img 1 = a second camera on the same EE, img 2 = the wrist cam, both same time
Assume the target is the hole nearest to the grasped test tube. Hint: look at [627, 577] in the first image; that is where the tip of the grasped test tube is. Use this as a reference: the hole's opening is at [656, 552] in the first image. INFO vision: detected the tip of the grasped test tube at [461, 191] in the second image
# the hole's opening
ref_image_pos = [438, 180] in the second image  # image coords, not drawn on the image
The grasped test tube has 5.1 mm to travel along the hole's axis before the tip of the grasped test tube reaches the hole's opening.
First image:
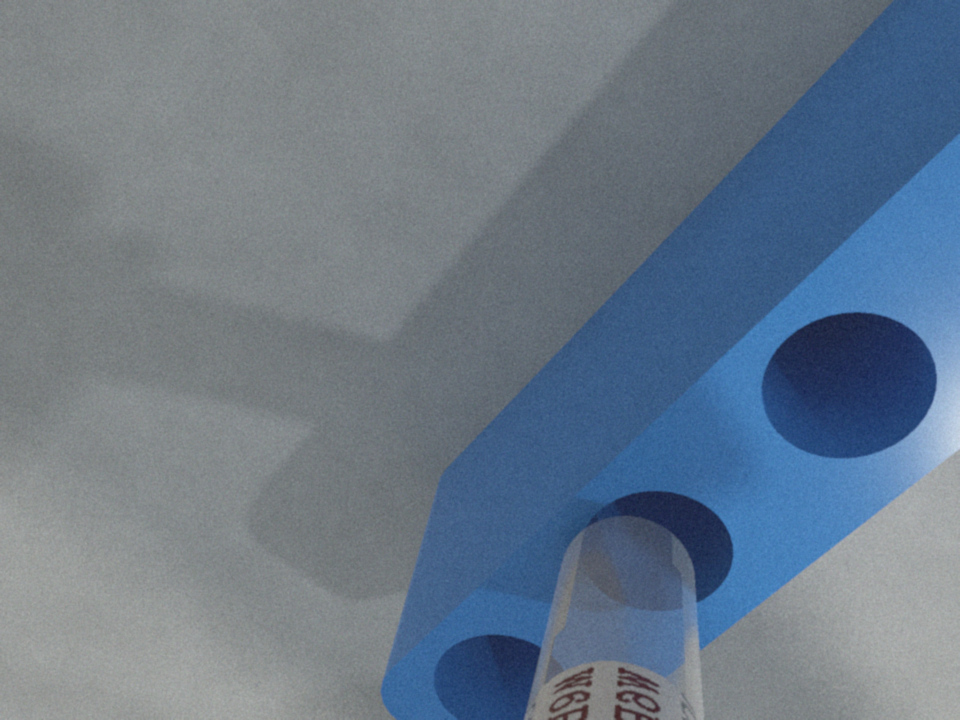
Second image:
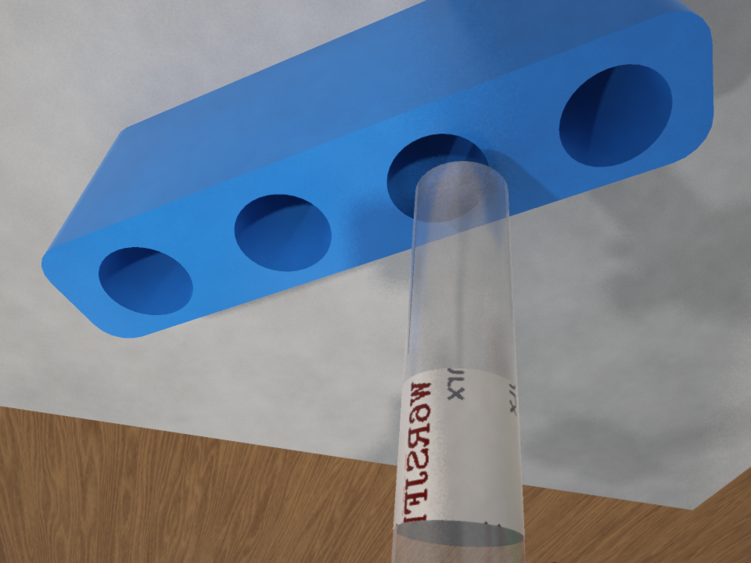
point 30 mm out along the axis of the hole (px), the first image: [658, 658]
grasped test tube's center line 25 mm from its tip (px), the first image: [622, 632]
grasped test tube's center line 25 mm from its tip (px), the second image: [460, 261]
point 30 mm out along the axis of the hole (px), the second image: [450, 242]
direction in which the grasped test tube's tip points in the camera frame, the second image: [0.09, -0.84, 0.54]
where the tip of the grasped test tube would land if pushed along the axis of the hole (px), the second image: [458, 181]
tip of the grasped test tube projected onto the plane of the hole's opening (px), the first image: [627, 561]
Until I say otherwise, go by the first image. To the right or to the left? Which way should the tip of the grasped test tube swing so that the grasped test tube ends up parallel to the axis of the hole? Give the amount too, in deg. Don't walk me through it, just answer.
1.1° left
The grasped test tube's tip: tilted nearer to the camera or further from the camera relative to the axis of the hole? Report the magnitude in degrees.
16.8° further
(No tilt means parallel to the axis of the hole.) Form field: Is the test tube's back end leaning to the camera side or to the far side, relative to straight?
The back end leans 16.8° to the camera side.
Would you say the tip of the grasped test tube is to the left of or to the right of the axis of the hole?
left
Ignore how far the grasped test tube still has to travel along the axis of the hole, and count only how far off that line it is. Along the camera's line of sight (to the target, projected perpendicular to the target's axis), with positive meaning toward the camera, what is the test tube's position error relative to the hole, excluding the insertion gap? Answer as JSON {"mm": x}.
{"mm": -2.3}
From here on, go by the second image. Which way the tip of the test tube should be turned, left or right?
It should be turned to the left.
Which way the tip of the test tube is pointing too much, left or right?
It points too much to the right.
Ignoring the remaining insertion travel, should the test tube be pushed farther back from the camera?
No.
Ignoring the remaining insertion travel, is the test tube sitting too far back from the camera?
Yes.
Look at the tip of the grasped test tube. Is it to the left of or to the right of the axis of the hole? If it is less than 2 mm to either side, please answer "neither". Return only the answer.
right
